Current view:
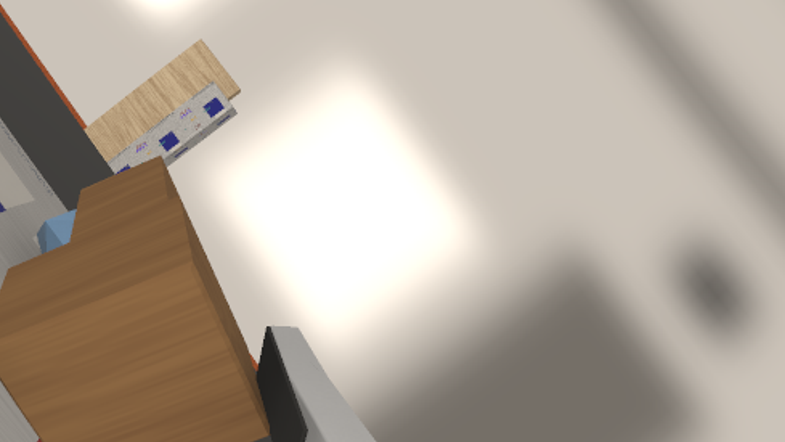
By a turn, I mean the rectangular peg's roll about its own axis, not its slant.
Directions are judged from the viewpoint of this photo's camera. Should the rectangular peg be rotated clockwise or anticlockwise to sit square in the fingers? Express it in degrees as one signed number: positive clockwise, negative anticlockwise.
30
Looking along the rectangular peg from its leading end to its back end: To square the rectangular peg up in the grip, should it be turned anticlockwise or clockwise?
Anticlockwise
